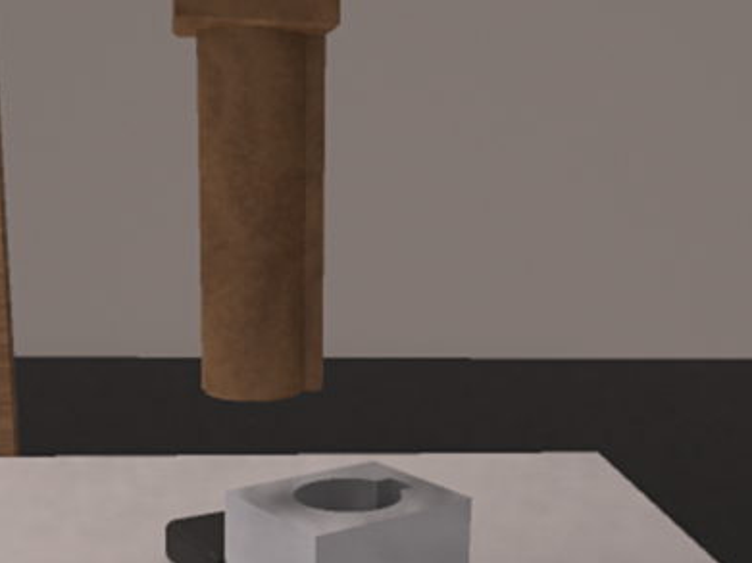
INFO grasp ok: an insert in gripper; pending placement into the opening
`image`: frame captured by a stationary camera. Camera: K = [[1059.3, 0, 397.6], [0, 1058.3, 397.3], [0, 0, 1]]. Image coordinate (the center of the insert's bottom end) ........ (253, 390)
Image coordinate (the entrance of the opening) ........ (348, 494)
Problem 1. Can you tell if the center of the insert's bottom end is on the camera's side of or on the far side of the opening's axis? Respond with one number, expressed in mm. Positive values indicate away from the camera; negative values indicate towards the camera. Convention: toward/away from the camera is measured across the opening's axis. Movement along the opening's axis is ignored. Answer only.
-7.3

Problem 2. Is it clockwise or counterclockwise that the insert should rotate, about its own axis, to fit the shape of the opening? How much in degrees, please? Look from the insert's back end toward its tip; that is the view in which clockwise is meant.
27 degrees counterclockwise
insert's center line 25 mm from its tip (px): (253, 281)
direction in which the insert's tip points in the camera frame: [-0.02, 0.97, 0.22]

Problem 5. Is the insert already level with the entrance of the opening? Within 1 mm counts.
no
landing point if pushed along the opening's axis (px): (254, 504)
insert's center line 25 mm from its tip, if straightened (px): (253, 281)
